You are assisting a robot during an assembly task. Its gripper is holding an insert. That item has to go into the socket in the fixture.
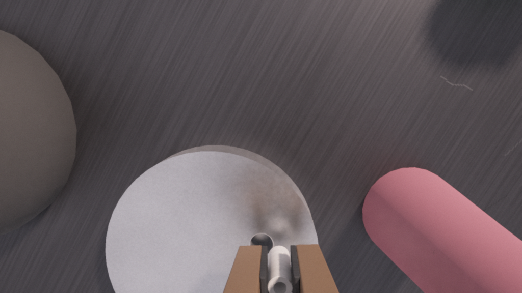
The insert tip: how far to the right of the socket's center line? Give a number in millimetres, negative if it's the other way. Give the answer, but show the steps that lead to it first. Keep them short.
Tip at (279, 255), socket at (261, 245)
Gap along the axis ≈ 9.1 mm
Pushed straight in, it lands at (278, 245)
Its miss has a component of 17.4 px to the right
Scale that way ≈ 2.61 px/mm
Offset = 17.4 / 2.61 = 6.7 mm
=> +6.7
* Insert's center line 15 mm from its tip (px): (279, 275)
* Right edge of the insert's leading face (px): (289, 256)
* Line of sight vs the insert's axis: 24°
